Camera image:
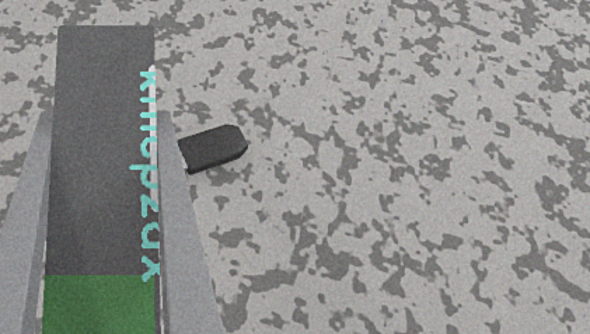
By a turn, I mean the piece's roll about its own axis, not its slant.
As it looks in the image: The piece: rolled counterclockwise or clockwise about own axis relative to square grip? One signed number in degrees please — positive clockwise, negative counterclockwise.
0
